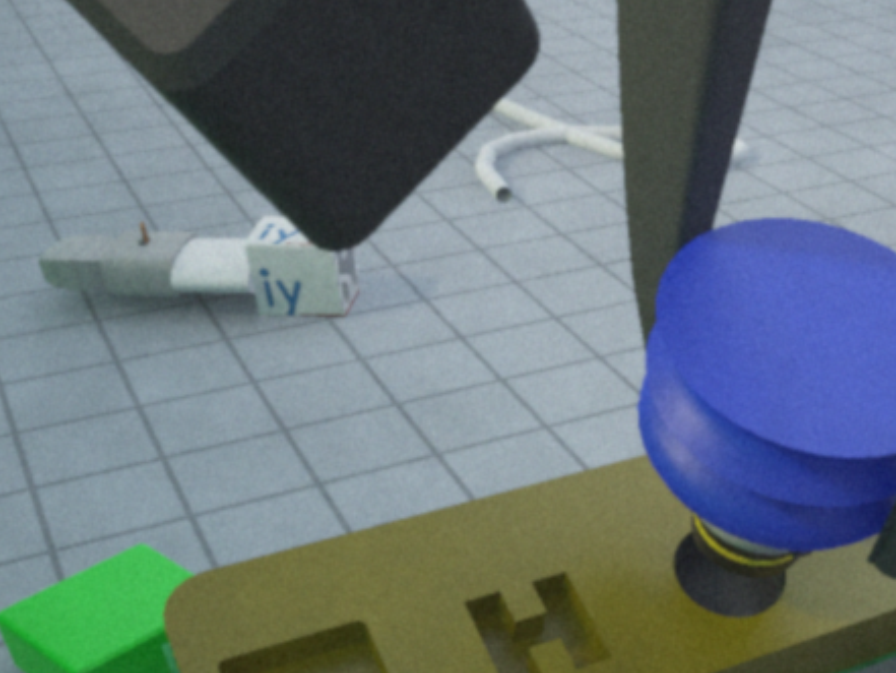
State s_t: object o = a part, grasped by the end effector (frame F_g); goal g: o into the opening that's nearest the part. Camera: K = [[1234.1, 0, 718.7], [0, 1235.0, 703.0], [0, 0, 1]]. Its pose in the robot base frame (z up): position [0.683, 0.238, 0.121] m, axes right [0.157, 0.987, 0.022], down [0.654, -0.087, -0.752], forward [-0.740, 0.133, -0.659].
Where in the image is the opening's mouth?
x=730, y=569
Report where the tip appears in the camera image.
x=747, y=532
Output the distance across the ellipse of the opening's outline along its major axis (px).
116 px
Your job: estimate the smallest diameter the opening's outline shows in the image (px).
91 px
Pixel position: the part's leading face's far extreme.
x=761, y=492
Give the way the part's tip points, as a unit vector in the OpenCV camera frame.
[-0.20, 0.50, 0.85]
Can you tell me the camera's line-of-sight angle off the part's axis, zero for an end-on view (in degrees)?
40 degrees
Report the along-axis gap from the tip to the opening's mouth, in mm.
8.5 mm
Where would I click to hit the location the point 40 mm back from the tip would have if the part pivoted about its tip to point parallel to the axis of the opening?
x=804, y=369
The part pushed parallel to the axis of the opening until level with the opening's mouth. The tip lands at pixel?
x=737, y=560
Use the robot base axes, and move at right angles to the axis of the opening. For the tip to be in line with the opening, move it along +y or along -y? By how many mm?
-y, 1.7 mm
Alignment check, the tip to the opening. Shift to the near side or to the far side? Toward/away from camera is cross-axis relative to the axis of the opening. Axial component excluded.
Near side
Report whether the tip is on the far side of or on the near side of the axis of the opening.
Far side
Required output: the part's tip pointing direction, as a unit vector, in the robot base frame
[-0.33, -0.13, -0.93]
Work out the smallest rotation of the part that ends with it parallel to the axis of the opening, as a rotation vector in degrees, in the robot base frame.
[0, 0, 0]
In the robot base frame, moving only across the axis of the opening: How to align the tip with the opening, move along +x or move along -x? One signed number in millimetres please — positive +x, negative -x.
2.0
